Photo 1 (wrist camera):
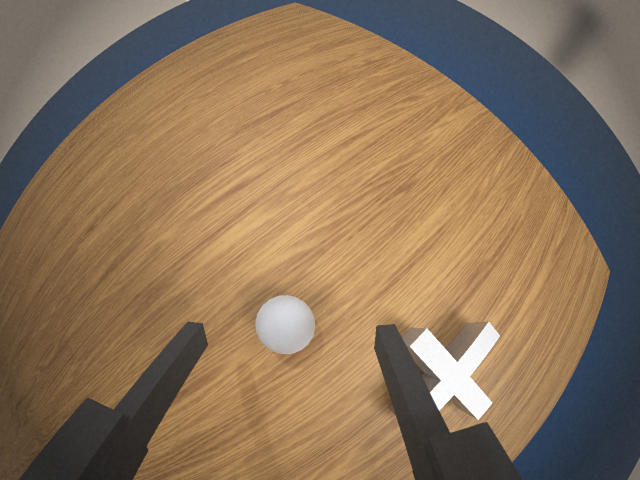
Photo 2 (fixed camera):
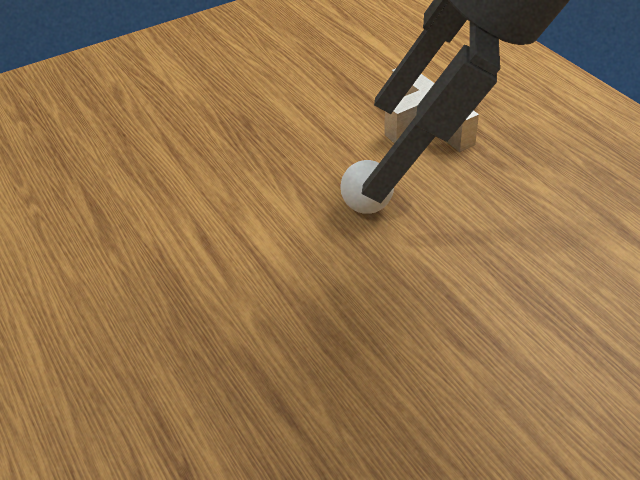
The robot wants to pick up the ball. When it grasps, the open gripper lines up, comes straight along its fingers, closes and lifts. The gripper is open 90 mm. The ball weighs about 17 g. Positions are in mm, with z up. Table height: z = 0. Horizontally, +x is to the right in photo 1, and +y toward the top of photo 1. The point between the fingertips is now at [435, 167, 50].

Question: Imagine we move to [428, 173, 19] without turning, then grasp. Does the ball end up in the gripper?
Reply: Yes

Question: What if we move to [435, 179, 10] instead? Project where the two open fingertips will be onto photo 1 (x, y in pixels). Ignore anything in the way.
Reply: [230, 315] and [362, 316]

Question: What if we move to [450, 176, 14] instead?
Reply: [249, 320] and [384, 318]

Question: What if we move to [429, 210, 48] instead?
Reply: [203, 259] and [360, 258]

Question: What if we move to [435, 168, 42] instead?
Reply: [212, 333] and [371, 335]
